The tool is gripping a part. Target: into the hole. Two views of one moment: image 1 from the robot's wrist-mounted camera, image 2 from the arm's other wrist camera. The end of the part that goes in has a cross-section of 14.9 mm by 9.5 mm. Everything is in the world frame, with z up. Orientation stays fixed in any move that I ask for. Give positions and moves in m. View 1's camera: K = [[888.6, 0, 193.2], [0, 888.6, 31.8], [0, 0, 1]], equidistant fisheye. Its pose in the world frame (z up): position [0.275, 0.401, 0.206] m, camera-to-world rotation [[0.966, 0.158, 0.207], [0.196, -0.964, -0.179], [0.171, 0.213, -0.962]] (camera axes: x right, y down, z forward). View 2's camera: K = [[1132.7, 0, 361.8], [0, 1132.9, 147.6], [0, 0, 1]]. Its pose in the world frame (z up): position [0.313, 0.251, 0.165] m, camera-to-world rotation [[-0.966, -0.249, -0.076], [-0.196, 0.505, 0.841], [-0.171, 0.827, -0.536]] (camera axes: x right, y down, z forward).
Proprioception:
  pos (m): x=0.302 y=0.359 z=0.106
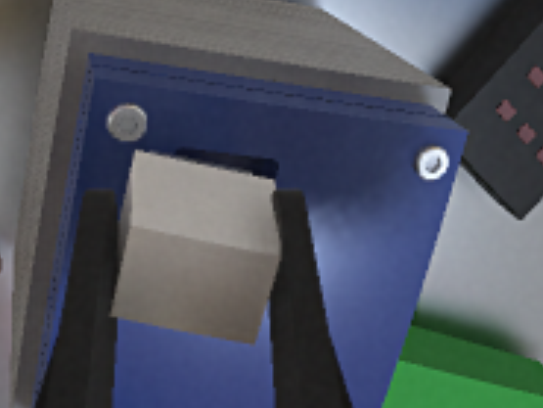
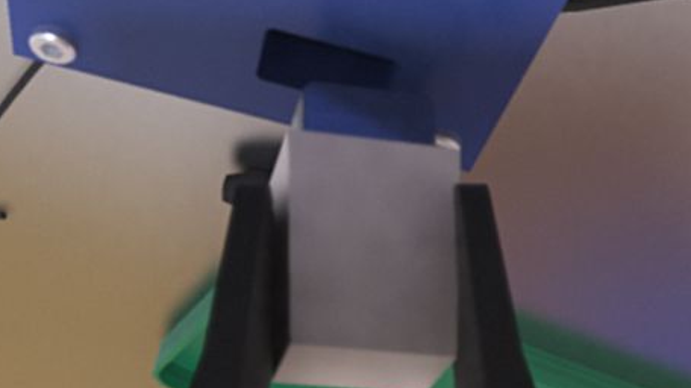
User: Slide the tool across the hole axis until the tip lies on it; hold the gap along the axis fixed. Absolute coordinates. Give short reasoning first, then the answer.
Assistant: Now at x=0.302 y=0.359 z=0.106
Move by x=0.005 y=0.000 z=0.000
x: 0.302 + 0.005 = 0.307
y: 0.359 + 0.000 = 0.359
z: 0.106 + 0.000 = 0.106
Answer: x=0.307 y=0.359 z=0.106
